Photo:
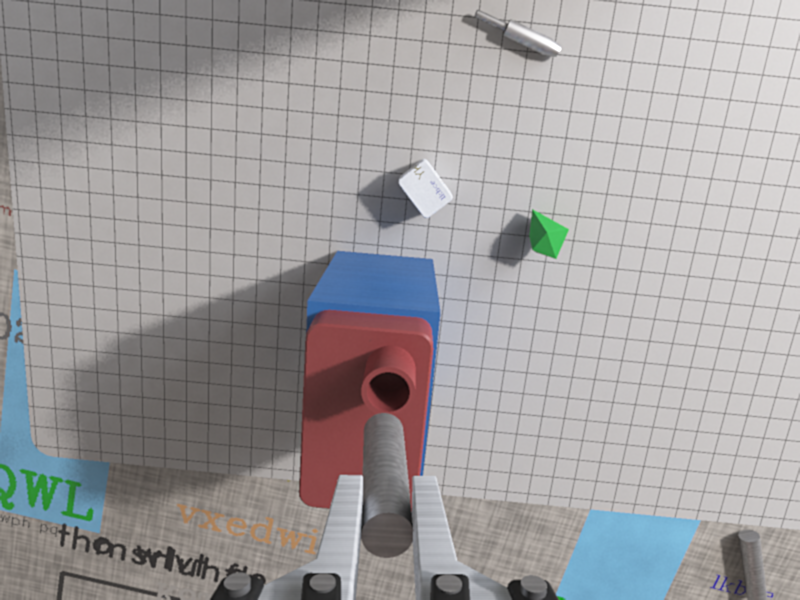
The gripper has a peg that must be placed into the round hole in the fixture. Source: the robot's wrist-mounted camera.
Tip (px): (383,431)
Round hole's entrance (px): (388,392)
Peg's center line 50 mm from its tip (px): (387,533)
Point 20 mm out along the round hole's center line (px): (386,417)
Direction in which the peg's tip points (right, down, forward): [-0.04, -0.28, 0.96]
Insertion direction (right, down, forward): [0.02, -0.28, 0.96]
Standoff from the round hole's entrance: 33.0 mm
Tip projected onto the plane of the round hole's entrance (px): (387,387)
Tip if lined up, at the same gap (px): (384,436)
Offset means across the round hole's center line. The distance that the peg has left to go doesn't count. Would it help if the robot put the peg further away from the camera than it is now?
Yes
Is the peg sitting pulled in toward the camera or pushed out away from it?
Pulled in toward the camera, 1.8 mm.
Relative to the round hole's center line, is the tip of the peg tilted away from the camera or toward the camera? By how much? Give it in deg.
Away, 0.4 degrees
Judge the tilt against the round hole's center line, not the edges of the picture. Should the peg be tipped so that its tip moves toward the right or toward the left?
Its tip should move toward the right.
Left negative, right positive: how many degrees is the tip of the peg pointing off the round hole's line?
-3.7°
